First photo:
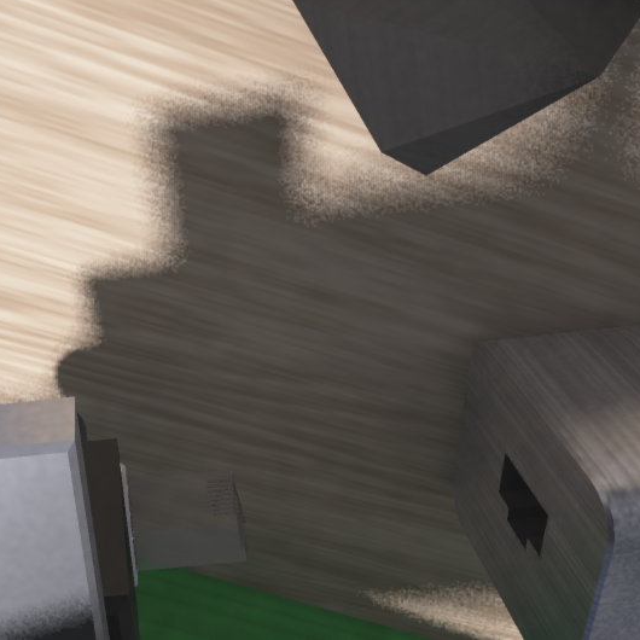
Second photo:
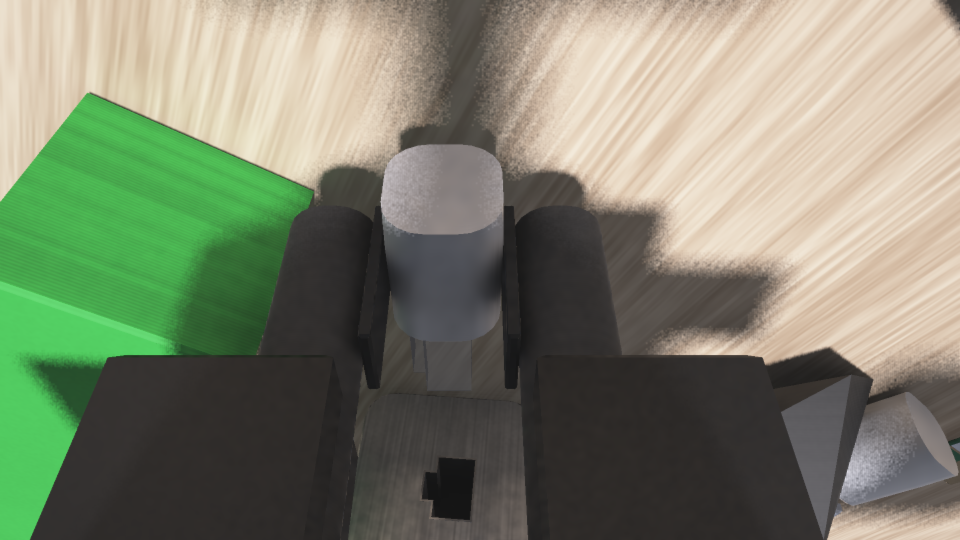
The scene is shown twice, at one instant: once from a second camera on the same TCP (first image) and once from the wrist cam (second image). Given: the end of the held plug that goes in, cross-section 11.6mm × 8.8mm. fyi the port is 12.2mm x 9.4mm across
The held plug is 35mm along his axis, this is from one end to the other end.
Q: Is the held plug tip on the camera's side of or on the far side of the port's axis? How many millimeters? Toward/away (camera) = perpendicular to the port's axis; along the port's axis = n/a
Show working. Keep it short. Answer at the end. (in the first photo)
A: The first photo: tip at (239, 513), port at (522, 503)
The second photo: tip at (450, 359), port at (453, 487)
Let g be the gap along the axis, d the offset away from the first photo's camera, and s the offset downward in the first photo
s ≈ -2.1 mm
In the first photo it looks 35.0 mm out along the axis: 0.92 g + 0.38 d = 35.0
In the second photo it looks 0.4 mm across the axis (right is positive): -0.59 d - 0.8 s = 0.4
Solving: g = 37.1 mm, d = 2.2 mm
Answer: 2.2 mm to the far side

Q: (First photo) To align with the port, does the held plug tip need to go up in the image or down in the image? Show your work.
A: Tip at (239, 513), port at (522, 503)
Gap along the axis ≈ 37.0 mm
Pushed straight in, it lands at (512, 487)
Its miss has a component of 16.5 px up in the image
Scale that way ≈ 7.71 px/mm
Offset = 16.5 / 7.71 = 2.1 mm
Answer: down

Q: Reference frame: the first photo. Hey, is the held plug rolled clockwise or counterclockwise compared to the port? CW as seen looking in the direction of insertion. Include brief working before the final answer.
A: Across its tip, its midline runs from (238, 488) to (240, 538)
Matched to the port, that would run from (238, 489) to (240, 536)
So it's rolled about 5° counterclockwise
Answer: counterclockwise

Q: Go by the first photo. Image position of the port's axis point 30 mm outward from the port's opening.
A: (295, 524)

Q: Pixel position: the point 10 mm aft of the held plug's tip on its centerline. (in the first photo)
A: (167, 520)

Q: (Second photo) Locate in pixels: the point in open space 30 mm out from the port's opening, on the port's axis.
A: (449, 401)

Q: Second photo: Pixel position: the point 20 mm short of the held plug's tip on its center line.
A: (446, 271)

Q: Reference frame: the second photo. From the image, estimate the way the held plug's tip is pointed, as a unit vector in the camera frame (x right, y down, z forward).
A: [0.00, 0.68, 0.74]

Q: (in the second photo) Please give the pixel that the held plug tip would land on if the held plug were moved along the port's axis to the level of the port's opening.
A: (455, 472)
